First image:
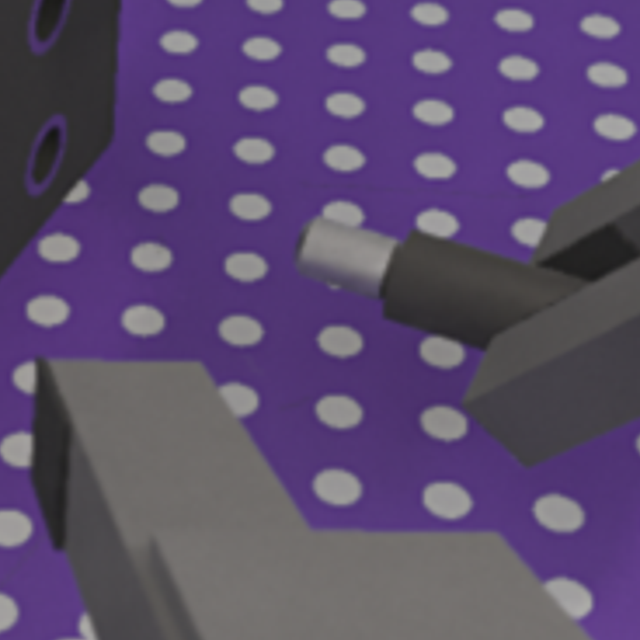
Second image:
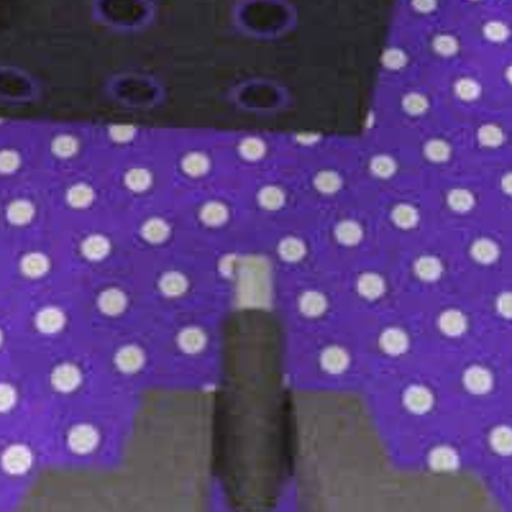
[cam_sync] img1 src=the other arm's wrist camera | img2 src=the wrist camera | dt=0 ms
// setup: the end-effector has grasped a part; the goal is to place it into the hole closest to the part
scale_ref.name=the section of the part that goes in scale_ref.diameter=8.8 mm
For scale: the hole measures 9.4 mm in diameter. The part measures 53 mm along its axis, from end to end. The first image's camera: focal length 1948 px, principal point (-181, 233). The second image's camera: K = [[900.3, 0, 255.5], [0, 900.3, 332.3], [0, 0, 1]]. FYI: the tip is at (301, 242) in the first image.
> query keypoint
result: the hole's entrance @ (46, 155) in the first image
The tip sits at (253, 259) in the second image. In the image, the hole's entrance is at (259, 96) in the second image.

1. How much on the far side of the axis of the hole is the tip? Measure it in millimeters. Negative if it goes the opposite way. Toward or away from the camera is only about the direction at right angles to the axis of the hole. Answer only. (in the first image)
0.0

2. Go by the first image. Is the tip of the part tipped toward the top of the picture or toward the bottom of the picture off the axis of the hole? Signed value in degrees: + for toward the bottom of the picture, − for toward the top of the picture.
+1

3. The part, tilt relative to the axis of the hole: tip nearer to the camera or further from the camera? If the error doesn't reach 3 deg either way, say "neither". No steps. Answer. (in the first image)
neither
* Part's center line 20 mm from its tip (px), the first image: (442, 287)
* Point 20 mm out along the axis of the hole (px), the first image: (169, 197)
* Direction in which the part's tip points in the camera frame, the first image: [-0.86, -0.30, 0.42]
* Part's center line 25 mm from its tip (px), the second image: (252, 373)
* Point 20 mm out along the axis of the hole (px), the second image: (256, 174)
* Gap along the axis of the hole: 40.3 mm
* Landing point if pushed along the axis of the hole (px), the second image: (259, 96)
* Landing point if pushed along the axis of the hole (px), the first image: (46, 155)

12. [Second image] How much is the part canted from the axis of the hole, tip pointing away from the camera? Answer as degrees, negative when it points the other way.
0
